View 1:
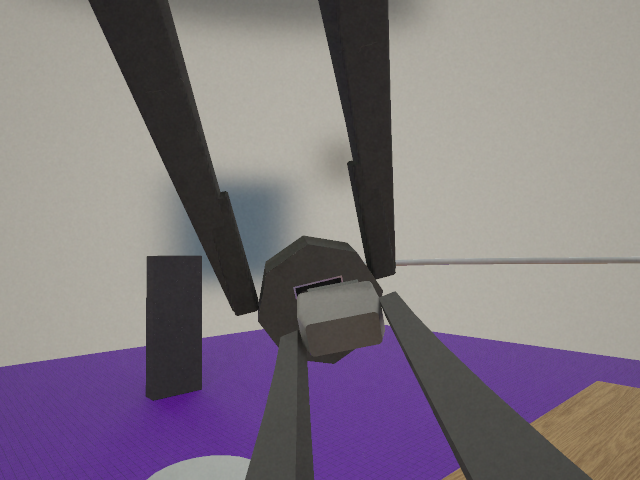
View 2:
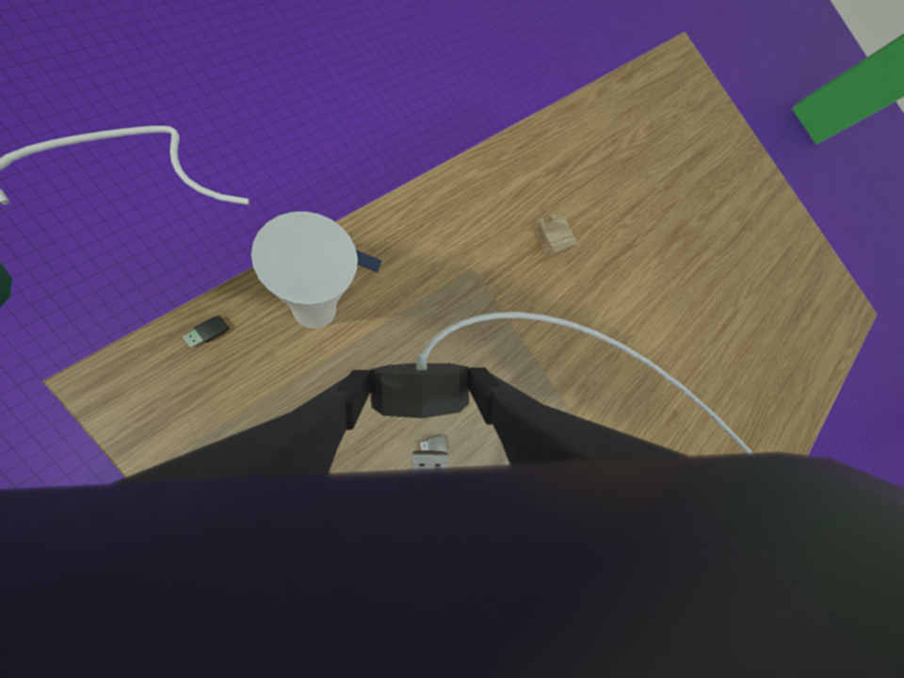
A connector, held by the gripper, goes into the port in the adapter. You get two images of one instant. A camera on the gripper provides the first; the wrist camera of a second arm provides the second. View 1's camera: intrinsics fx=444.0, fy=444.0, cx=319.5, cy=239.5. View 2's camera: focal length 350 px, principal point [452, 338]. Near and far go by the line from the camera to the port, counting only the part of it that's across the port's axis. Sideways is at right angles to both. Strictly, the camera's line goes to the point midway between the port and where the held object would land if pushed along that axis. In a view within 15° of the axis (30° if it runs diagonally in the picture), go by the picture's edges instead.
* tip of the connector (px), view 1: [333, 291]
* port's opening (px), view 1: [319, 290]
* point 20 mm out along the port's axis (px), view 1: [329, 311]
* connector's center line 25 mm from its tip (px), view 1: [342, 329]
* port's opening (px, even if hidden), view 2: [422, 408]
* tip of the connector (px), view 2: [430, 452]
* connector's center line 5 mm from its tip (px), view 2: [429, 464]
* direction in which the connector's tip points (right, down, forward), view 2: [0.08, -1.00, -0.05]
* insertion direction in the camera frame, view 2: [-0.01, -1.00, -0.04]
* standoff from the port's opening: 16 mm
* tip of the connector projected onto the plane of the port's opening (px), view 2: [429, 410]
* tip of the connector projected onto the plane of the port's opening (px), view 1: [325, 276]

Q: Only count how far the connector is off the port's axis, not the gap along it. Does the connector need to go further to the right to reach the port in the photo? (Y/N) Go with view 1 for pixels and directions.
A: N

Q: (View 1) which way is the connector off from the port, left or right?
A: right

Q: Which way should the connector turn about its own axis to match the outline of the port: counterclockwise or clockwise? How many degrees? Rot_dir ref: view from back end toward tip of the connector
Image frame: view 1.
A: counterclockwise, 1°

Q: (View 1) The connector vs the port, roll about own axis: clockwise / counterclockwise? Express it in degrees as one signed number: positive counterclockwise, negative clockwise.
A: -1

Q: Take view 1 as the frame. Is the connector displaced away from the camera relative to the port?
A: No

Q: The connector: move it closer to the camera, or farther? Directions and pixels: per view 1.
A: Farther
